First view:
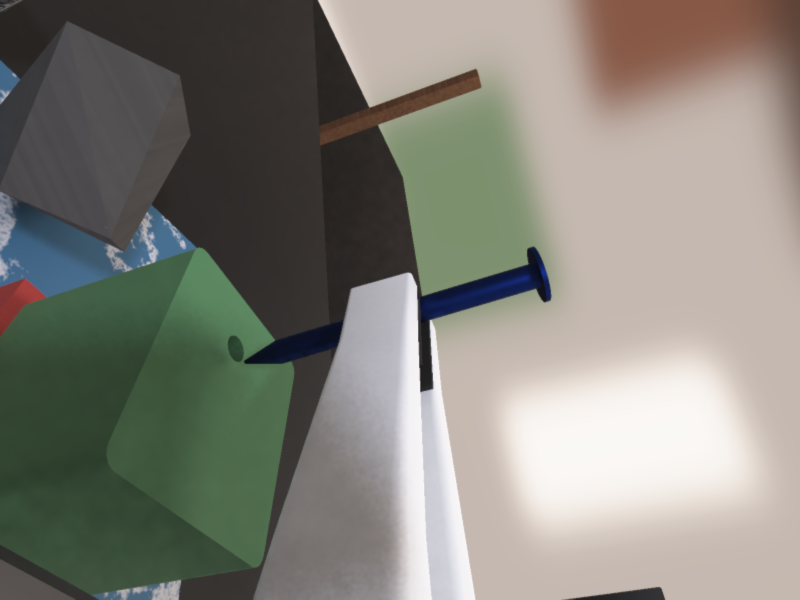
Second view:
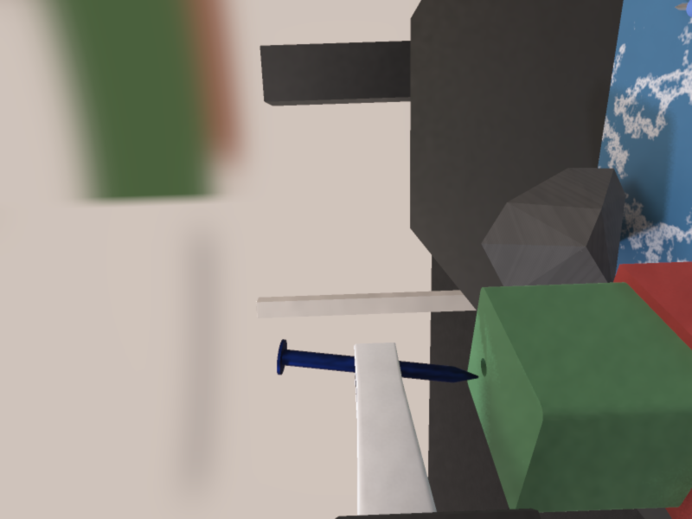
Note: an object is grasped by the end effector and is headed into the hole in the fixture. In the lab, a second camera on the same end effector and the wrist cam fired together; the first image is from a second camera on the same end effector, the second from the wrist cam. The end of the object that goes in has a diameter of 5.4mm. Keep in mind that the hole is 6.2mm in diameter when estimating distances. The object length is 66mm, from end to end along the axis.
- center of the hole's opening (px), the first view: [235, 348]
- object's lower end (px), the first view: [244, 362]
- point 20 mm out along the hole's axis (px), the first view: [316, 326]
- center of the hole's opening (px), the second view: [483, 367]
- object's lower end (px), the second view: [478, 377]
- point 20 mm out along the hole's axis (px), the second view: [424, 369]
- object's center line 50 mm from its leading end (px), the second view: [327, 361]
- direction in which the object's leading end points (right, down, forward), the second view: [0.99, 0.09, -0.06]
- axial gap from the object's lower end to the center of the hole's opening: 3.1 mm
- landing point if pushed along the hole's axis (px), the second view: [487, 376]
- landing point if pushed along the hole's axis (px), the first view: [232, 365]
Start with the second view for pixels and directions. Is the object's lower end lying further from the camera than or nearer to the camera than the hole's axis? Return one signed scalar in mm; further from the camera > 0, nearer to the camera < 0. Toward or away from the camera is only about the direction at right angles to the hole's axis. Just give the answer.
-3.5
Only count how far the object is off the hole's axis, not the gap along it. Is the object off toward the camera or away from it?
toward
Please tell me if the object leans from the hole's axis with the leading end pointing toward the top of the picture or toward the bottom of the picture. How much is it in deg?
down, 8°
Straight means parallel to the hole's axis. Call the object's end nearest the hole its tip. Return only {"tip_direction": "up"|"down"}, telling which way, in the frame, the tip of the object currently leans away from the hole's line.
{"tip_direction": "down"}
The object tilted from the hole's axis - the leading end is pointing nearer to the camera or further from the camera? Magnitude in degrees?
nearer, 2°
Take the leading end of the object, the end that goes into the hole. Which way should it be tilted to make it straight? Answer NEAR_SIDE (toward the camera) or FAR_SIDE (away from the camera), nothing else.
FAR_SIDE
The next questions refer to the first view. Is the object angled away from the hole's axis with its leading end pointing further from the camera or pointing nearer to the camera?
nearer
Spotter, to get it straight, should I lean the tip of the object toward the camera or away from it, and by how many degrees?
Away from the camera, 8°
